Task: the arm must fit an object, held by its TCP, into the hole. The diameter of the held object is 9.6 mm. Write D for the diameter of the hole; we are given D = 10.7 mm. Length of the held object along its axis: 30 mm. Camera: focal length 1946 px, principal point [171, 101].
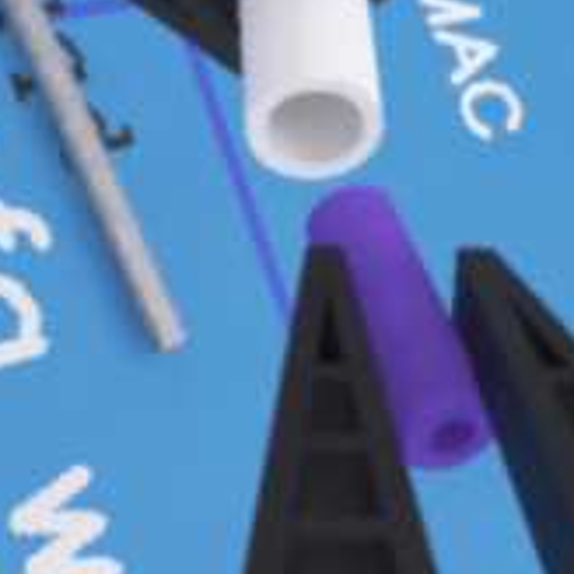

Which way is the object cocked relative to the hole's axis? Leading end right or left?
left
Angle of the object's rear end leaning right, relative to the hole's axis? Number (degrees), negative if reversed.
14
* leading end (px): [349, 219]
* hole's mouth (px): [314, 128]
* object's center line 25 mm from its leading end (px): [434, 400]
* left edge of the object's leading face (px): [304, 231]
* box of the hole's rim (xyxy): [264, 90, 364, 165]
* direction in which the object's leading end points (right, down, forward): [-0.25, -0.63, 0.74]
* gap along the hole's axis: 12 mm
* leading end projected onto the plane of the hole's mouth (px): [341, 141]
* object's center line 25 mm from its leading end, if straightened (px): [369, 407]
